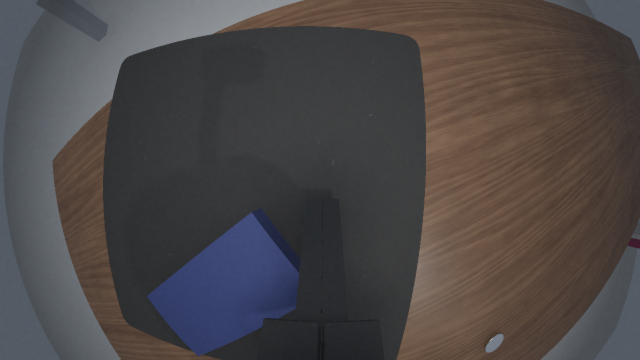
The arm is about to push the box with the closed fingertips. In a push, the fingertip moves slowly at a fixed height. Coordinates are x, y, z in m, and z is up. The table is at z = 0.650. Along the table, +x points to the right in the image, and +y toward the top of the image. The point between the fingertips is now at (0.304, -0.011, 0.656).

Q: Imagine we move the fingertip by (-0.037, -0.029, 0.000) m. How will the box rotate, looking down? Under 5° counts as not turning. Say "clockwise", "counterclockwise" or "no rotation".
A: no rotation
